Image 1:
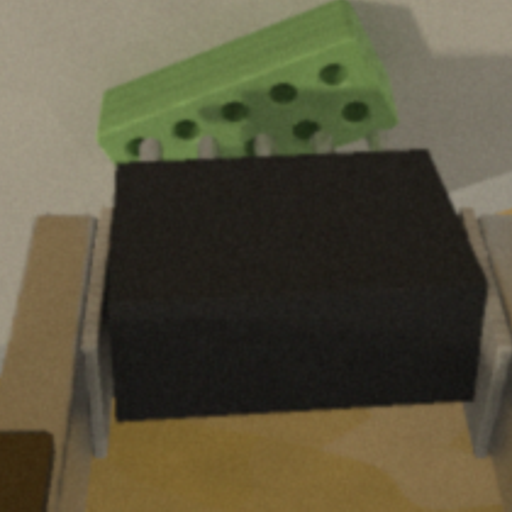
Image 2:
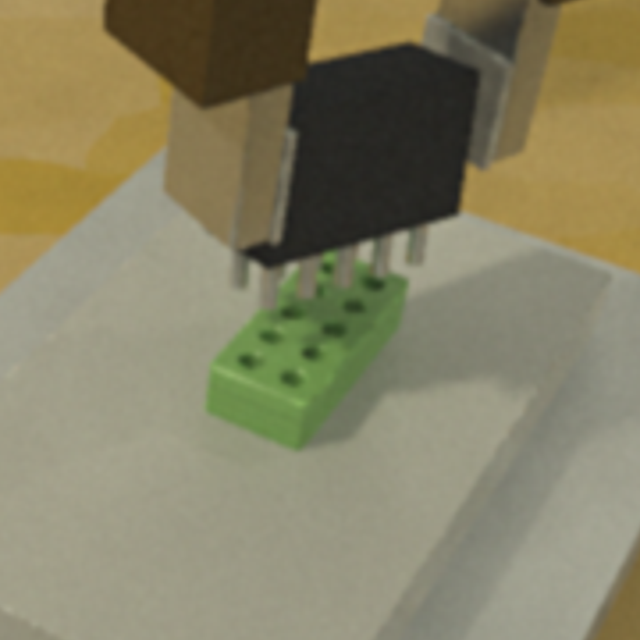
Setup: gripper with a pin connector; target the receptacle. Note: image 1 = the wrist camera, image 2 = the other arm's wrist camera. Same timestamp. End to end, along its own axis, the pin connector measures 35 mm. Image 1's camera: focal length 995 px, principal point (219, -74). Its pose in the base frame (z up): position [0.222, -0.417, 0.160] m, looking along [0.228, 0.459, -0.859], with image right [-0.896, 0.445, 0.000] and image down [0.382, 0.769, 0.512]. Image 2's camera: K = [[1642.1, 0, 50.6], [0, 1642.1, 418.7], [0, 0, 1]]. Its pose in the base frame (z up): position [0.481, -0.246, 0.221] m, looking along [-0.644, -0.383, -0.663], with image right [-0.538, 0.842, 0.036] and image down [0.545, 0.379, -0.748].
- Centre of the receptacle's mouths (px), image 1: (246, 132)
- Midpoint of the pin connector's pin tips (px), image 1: (264, 166)
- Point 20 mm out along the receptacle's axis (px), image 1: (249, 235)
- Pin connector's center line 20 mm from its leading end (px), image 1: (281, 261)
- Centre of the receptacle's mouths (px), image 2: (313, 319)
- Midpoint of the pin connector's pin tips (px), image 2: (327, 274)
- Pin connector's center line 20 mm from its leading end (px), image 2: (339, 165)
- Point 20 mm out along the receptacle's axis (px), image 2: (330, 224)
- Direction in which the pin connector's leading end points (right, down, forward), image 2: [-0.01, 0.85, 0.53]
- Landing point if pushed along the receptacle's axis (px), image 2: (320, 312)
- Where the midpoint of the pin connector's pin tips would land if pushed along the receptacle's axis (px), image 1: (262, 126)
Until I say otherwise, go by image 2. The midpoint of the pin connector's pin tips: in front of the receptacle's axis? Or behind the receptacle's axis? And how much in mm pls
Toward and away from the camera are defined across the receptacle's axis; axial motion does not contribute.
2.4 mm behind
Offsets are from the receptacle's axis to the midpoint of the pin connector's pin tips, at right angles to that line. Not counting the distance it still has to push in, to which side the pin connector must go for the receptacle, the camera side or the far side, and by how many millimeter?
To the camera side, 2.4 mm.
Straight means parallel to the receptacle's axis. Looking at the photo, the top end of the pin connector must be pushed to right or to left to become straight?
right
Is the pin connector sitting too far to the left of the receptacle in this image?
No
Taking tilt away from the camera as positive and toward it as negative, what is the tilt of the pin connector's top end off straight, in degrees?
+9.3°
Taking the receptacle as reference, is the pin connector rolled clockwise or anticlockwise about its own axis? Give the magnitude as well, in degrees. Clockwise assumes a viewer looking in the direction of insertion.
26.4° clockwise
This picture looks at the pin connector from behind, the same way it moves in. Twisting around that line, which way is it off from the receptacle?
Clockwise.
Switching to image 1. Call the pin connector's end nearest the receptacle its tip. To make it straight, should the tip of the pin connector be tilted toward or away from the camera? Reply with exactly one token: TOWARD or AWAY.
TOWARD
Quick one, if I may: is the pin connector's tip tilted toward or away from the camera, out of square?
Away
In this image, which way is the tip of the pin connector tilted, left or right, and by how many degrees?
Left, 4.3 degrees
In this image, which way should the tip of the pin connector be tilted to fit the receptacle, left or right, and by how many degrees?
Right, 4.3 degrees
